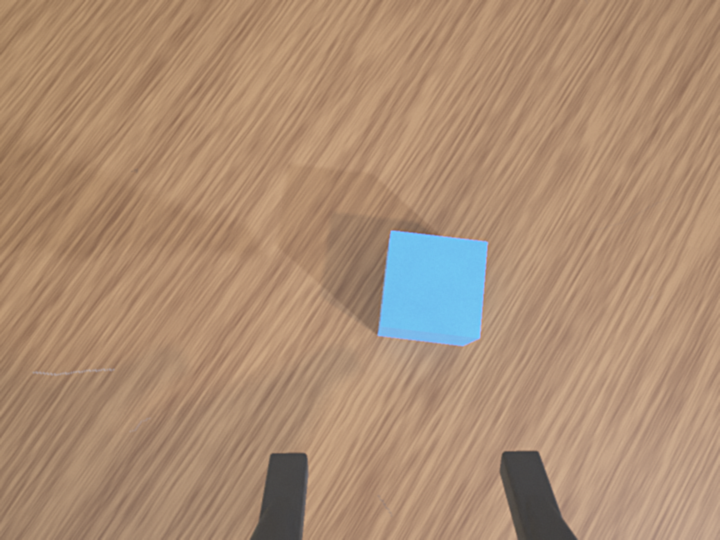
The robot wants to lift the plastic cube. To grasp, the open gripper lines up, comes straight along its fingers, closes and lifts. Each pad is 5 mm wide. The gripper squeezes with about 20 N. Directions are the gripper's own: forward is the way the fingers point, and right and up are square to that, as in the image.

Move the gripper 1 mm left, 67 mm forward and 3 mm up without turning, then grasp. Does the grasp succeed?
No

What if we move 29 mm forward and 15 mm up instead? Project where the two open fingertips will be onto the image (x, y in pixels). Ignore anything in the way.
(313, 341) and (483, 339)
